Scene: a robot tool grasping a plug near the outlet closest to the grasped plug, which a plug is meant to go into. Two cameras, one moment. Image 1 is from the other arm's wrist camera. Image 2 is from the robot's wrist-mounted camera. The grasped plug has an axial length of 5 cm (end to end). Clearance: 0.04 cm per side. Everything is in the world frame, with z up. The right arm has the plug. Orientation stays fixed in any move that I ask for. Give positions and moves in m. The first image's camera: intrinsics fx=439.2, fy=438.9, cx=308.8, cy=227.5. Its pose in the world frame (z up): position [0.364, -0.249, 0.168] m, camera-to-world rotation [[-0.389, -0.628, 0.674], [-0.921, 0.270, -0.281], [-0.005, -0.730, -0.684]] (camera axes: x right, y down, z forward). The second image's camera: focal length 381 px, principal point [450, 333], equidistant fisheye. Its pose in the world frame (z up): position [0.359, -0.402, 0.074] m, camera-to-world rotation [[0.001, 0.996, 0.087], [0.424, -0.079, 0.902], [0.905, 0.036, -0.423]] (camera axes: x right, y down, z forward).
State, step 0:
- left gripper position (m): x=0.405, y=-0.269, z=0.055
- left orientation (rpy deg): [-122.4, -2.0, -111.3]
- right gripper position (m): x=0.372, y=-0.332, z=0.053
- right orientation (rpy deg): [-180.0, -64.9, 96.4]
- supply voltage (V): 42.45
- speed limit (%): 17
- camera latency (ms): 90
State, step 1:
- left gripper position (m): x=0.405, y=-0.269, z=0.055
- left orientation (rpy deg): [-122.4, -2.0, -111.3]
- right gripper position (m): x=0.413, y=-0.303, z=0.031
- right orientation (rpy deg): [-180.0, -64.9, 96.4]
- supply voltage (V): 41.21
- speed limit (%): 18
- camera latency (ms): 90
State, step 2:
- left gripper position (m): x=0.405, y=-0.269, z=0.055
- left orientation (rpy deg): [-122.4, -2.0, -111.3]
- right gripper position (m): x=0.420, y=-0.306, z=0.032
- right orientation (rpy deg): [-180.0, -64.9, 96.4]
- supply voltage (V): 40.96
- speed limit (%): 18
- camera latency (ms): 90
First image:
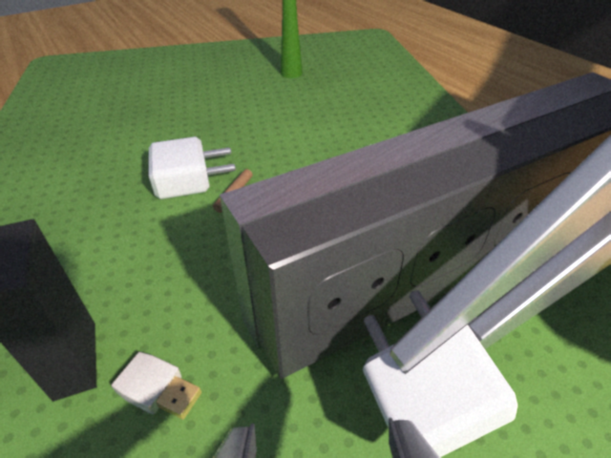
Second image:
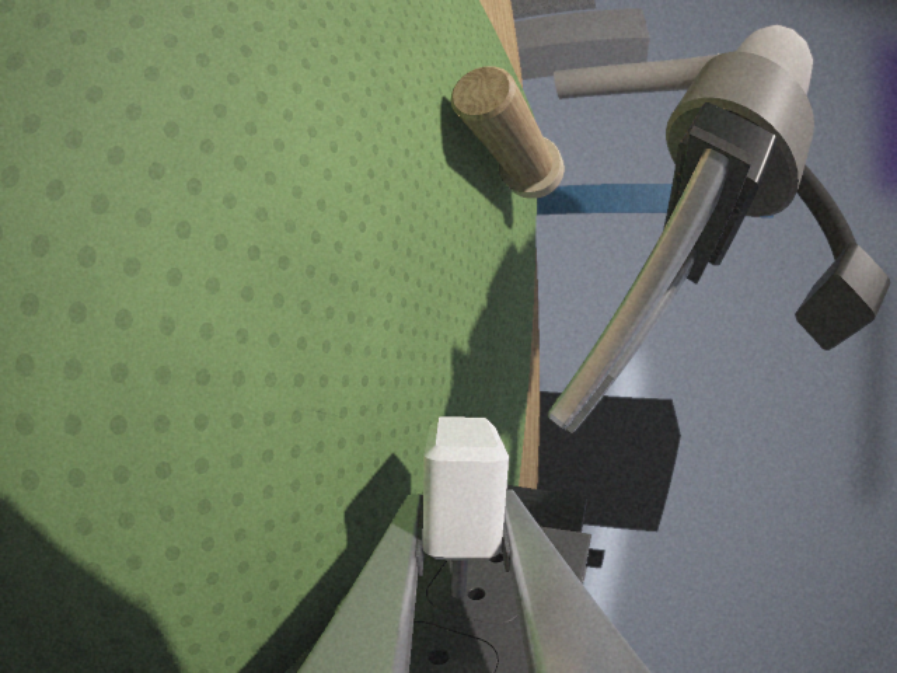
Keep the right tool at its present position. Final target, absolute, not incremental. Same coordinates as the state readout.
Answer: x=0.420, y=-0.306, z=0.032
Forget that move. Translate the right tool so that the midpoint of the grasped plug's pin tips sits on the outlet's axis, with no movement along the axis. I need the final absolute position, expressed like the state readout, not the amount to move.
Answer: x=0.419, y=-0.295, z=0.038
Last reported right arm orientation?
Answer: [-180.0, -64.9, 96.4]
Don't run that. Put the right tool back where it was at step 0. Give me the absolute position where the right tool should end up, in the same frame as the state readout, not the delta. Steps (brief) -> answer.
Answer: Now at x=0.420, y=-0.306, z=0.032
Move by x=-0.048, y=-0.026, z=0.021
x: 0.420 - 0.048 = 0.372
y: -0.306 - 0.026 = -0.332
z: 0.032 + 0.021 = 0.053
Answer: x=0.372, y=-0.332, z=0.053
